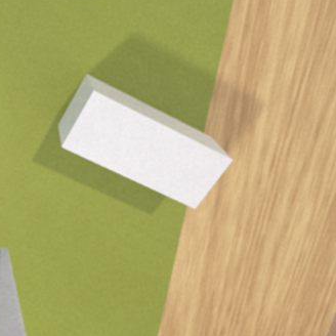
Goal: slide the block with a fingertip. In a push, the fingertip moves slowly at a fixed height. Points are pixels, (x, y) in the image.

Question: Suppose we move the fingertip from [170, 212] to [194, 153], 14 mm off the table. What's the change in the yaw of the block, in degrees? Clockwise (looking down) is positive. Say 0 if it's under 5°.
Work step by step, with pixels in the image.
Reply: In the image, it goes mostly up.
The center of mass is at [141, 141]. Projected to the push's height, it's at [138, 137].
The push's line passes right of the center of mass.
Pushing up, right of the center of mass, turns it counterclockwise.
Answer: -25
